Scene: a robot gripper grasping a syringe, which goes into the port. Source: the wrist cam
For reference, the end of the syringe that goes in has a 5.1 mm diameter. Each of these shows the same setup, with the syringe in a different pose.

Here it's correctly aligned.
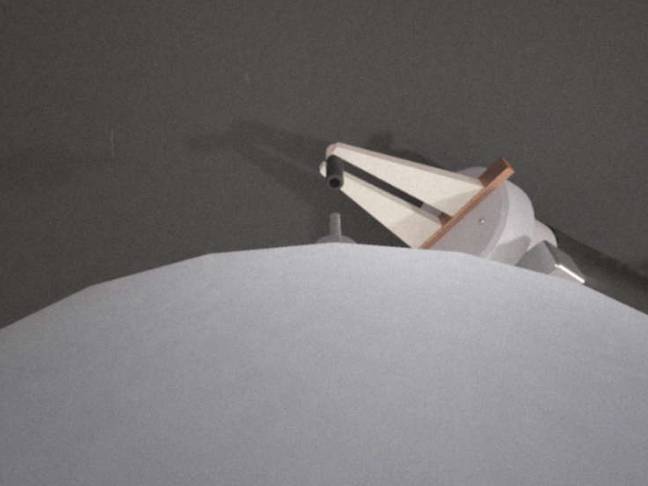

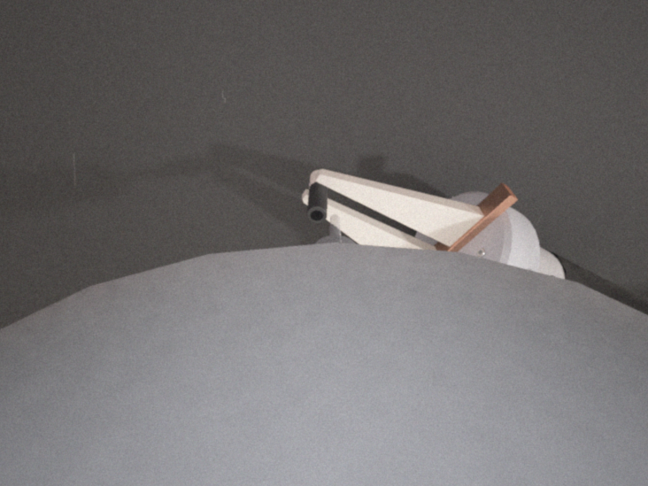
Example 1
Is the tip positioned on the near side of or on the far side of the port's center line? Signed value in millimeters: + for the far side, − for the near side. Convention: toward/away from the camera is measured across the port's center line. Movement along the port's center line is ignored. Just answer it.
0
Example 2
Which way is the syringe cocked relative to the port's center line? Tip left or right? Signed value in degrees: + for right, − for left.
0
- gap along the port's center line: 1 mm

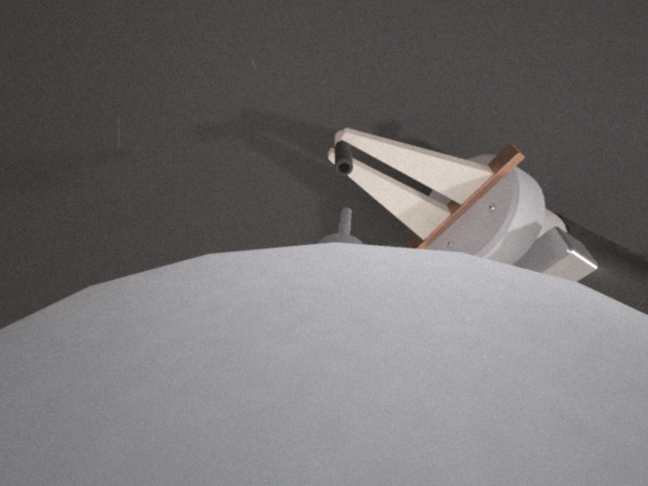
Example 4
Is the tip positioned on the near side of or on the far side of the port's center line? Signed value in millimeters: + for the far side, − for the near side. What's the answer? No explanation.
+4
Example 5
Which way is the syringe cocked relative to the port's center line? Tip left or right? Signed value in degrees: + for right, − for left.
+7
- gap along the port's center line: 30 mm

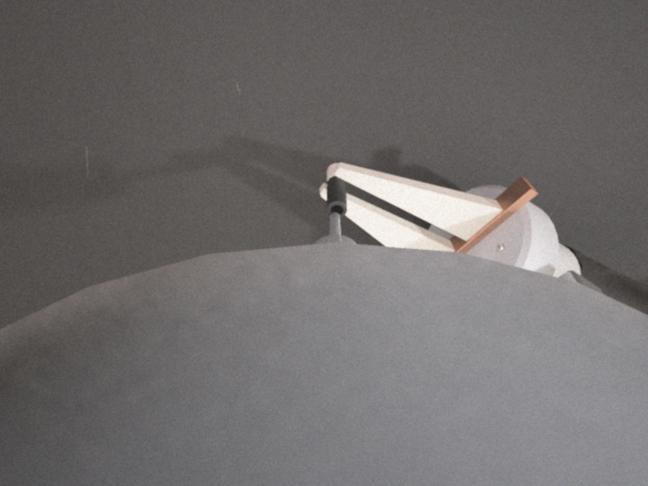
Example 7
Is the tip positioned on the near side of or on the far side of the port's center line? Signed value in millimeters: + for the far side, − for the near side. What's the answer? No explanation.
+3
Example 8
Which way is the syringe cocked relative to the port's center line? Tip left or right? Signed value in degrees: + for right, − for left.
0
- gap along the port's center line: 1 mm

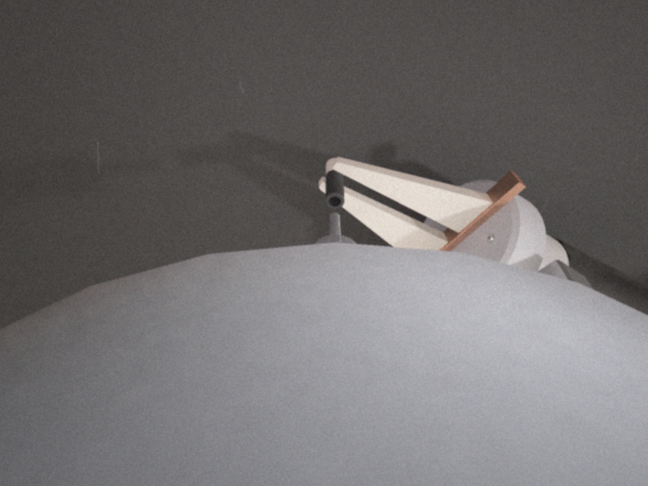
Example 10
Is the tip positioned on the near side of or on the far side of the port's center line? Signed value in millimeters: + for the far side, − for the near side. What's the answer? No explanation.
0
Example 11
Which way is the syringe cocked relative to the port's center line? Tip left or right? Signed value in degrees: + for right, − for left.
0
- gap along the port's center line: 11 mm

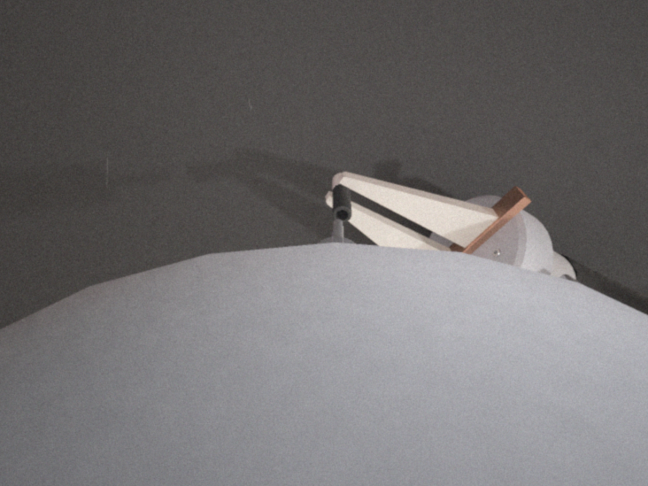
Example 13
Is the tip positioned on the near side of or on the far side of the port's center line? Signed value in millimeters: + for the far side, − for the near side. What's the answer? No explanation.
-1
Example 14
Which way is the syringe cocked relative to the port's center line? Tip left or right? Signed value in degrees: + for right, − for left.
+2
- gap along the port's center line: 7 mm

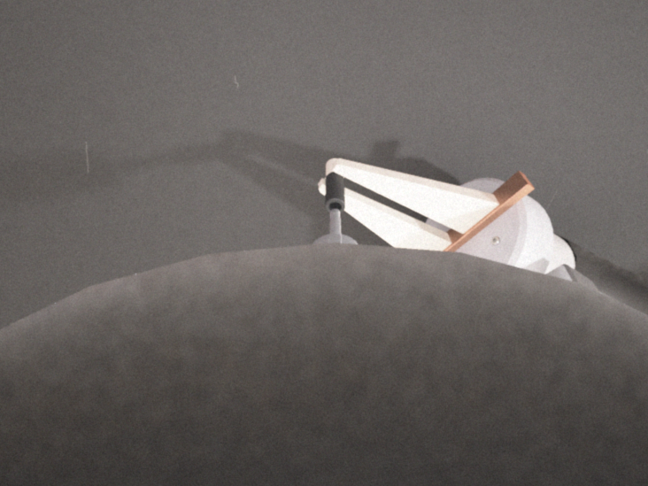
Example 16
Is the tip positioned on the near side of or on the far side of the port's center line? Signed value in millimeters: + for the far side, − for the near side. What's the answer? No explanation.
0
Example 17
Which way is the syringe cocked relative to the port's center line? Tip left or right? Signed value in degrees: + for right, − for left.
0
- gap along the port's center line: 4 mm

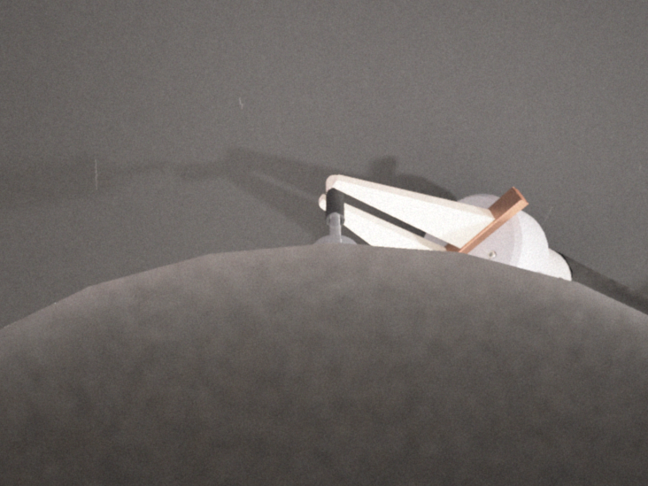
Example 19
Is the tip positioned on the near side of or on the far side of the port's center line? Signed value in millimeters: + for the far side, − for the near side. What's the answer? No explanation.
-6
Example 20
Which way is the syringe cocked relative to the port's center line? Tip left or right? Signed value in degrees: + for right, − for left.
0
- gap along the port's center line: 3 mm
